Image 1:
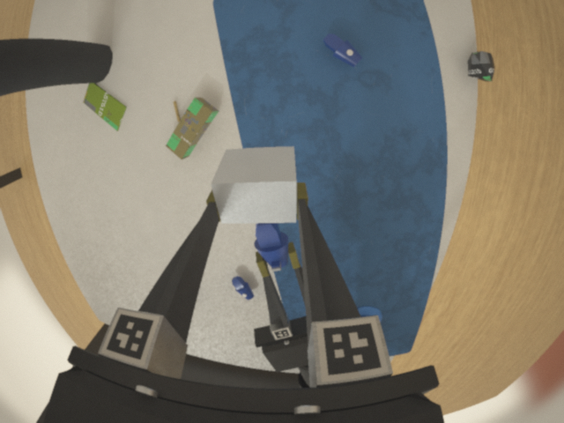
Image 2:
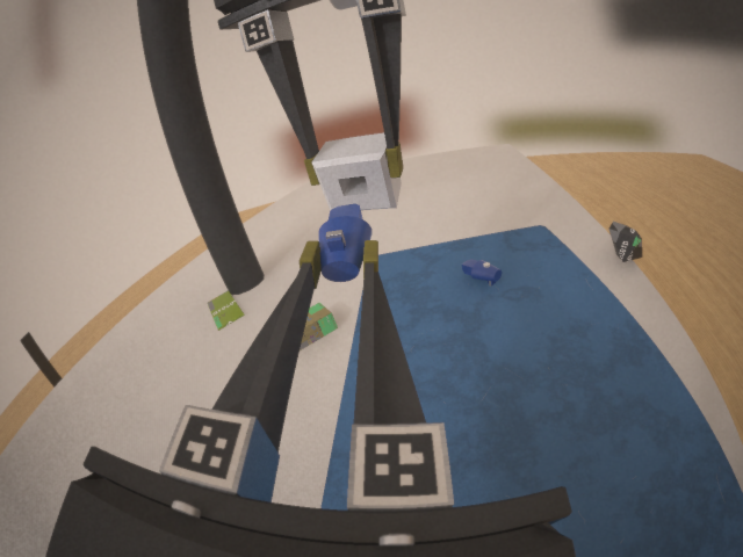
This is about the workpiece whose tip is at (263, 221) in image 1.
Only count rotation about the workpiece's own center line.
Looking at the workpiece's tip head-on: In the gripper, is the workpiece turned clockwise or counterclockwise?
Clockwise
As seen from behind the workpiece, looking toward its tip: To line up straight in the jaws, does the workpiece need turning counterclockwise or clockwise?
Clockwise
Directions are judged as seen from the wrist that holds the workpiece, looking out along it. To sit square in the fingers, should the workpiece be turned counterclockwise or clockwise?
Clockwise
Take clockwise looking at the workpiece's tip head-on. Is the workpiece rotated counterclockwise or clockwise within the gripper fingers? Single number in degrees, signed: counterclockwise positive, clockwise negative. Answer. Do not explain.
-9
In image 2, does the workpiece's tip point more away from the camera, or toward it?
Away
